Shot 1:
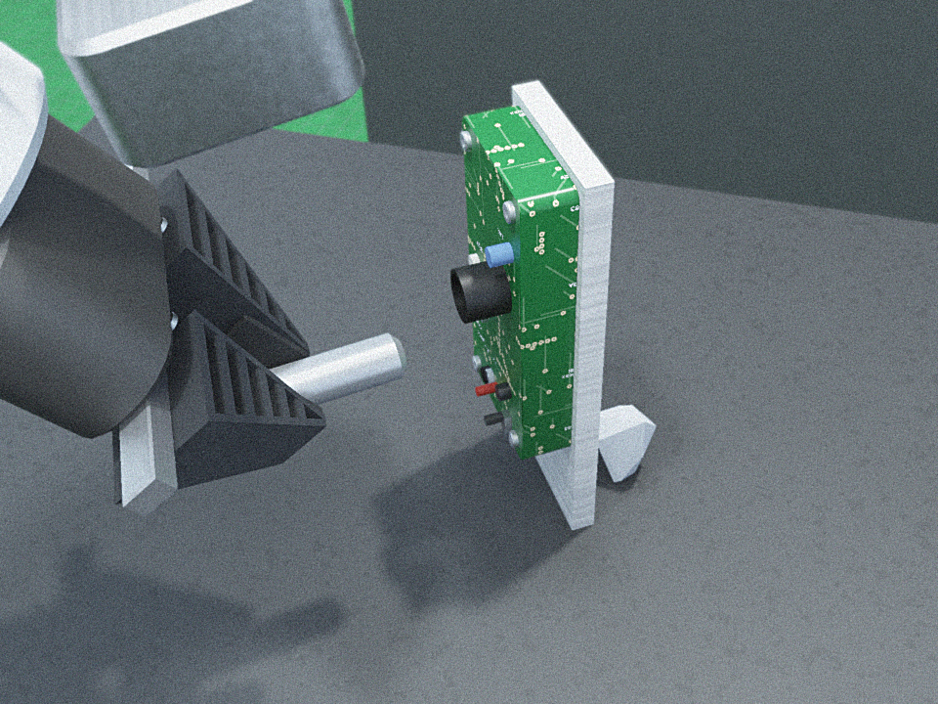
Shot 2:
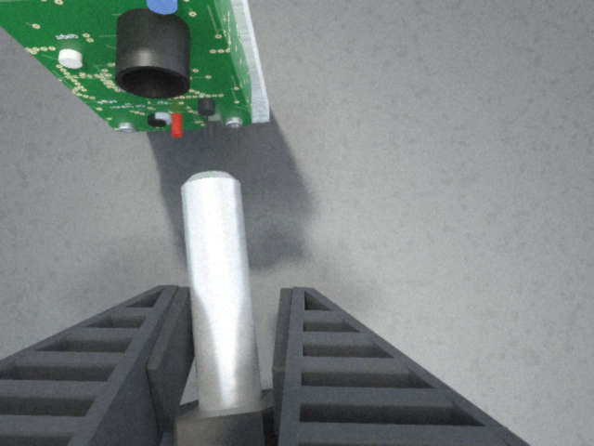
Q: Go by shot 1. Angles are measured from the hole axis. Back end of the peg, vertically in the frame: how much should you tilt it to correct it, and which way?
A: 3°, up
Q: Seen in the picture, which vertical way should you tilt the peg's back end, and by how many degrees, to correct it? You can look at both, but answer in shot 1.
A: Up, 3°
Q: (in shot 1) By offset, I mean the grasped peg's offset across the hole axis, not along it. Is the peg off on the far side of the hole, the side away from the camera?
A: No
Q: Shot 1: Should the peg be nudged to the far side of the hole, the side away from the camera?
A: Yes
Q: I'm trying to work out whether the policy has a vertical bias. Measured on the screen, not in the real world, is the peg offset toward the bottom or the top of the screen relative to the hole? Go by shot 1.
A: Bottom
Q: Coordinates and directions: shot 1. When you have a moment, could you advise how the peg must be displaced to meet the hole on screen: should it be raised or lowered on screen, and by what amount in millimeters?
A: Raised, 10.6 mm
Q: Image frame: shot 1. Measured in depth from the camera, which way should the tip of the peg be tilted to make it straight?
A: Toward the camera
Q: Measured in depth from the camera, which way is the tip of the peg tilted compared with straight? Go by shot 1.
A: Away from the camera
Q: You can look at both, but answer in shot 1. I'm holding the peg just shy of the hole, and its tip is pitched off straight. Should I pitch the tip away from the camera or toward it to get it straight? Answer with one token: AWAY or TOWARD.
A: TOWARD
